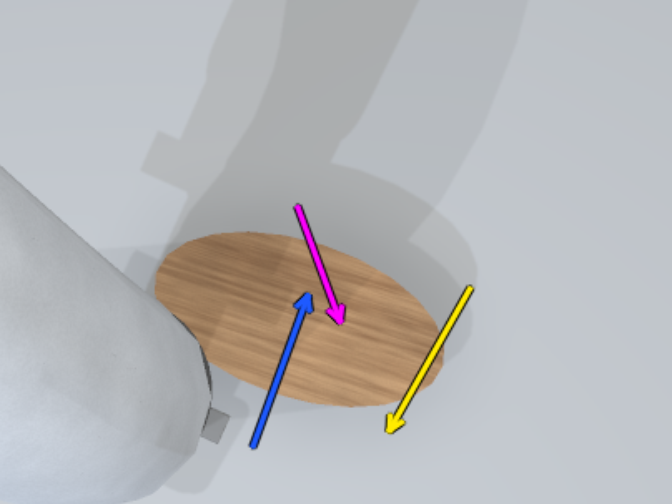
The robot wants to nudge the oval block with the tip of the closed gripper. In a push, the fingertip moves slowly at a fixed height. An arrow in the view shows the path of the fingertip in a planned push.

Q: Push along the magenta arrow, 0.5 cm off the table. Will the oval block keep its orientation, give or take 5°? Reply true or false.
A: false
